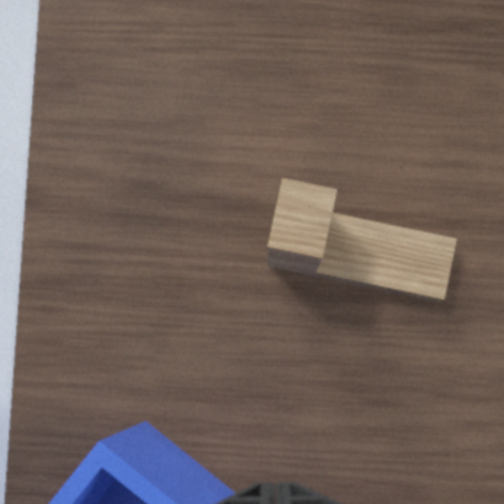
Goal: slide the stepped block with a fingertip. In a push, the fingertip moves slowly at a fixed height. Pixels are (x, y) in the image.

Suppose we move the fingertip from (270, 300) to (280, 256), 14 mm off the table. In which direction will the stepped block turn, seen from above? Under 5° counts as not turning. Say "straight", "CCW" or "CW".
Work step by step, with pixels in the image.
In the image, it goes mostly up.
The center of mass is at (334, 242).
The push's line passes left of the center of mass.
Pushing up, left of the center of mass, turns it clockwise.
Answer: CW
